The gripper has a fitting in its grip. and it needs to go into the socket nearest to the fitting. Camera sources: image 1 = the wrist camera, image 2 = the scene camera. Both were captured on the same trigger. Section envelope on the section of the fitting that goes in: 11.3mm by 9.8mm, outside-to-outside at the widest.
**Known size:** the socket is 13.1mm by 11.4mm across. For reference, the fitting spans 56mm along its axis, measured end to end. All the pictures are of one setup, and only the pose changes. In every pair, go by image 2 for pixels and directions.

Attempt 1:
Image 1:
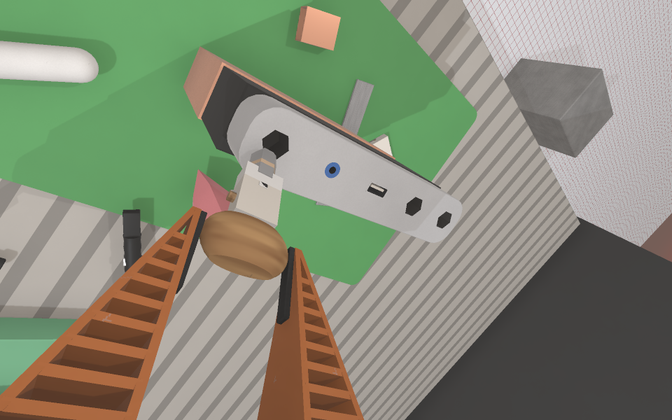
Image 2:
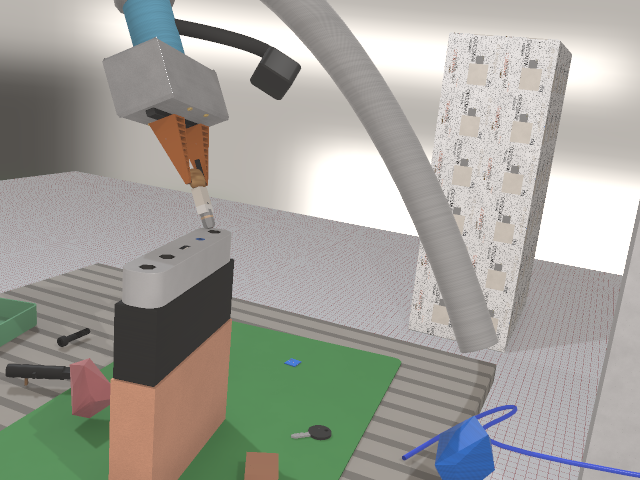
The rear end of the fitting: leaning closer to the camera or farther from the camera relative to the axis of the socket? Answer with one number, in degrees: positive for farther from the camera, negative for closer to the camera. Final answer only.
+21
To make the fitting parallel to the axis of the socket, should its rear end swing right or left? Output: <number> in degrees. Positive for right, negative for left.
+19
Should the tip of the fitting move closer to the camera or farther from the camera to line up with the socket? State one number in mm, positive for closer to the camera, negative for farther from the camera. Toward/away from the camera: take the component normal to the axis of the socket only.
+5.0
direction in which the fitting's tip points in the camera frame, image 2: [0.28, 0.96, -0.06]

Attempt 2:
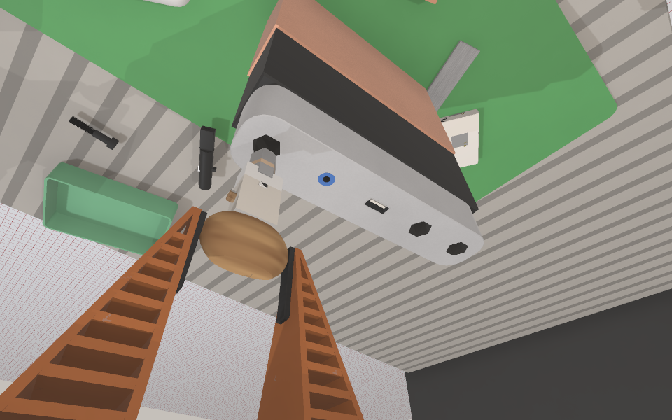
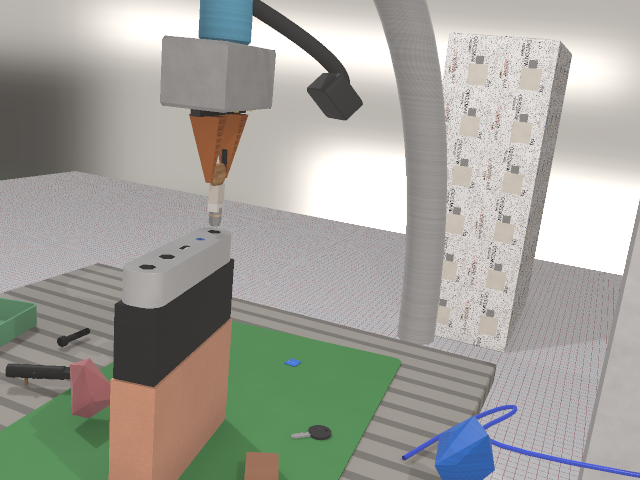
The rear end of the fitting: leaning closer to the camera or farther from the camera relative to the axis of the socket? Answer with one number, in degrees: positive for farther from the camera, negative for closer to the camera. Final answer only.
0
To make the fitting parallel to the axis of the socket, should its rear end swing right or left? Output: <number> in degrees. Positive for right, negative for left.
0
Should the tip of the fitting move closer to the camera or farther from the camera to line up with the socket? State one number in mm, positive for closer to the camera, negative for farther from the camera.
0.0
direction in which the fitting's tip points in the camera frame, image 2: [-0.10, 0.96, 0.25]
